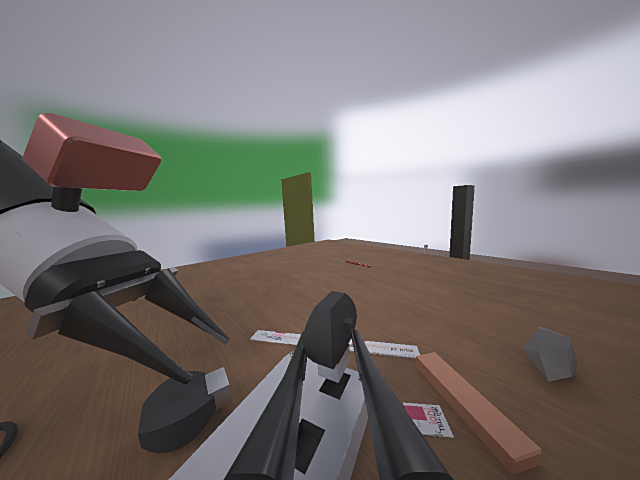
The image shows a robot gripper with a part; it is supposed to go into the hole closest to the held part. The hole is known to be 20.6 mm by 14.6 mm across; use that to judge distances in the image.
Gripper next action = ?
It's lined up and straight, so push it straight in.
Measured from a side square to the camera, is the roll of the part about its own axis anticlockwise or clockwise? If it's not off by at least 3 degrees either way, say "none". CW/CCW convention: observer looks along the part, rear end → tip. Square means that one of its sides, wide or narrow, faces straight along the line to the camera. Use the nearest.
clockwise
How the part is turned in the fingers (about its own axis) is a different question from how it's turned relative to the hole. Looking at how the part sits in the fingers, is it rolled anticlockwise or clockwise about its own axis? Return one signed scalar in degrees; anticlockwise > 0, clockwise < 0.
-27
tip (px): x=334, y=368
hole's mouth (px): x=335, y=382
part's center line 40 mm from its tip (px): x=331, y=311
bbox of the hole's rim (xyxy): [318, 368, 351, 399]
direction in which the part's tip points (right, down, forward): [0.06, 0.98, 0.17]
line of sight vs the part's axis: 49 degrees
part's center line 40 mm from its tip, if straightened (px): x=332, y=311
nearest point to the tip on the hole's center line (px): x=334, y=368
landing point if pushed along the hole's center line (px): x=335, y=382
